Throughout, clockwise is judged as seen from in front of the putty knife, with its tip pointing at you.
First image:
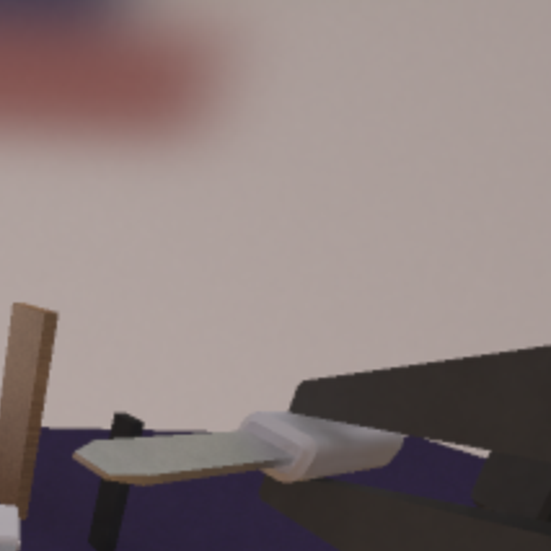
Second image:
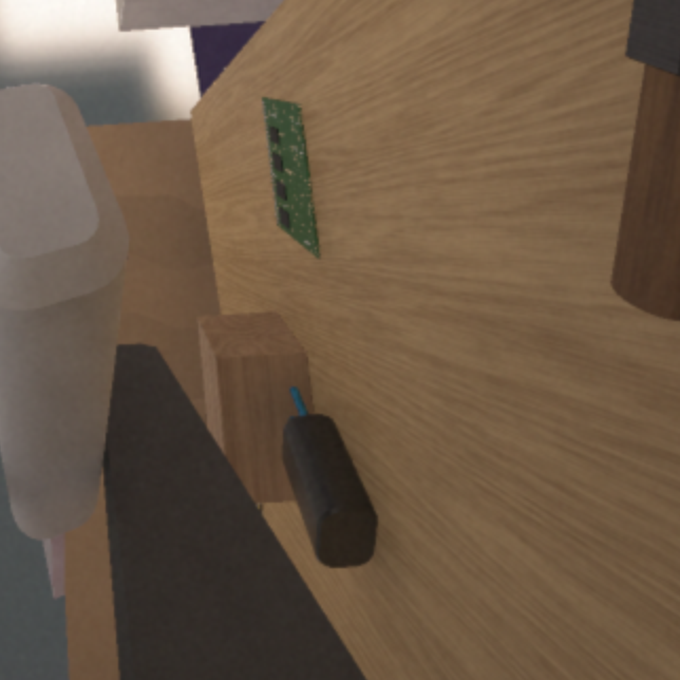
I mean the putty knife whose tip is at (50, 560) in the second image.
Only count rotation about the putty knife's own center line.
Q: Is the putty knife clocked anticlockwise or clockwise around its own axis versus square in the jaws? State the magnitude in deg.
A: 14° clockwise
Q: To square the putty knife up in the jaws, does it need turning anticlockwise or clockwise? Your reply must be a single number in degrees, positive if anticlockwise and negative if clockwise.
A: 14
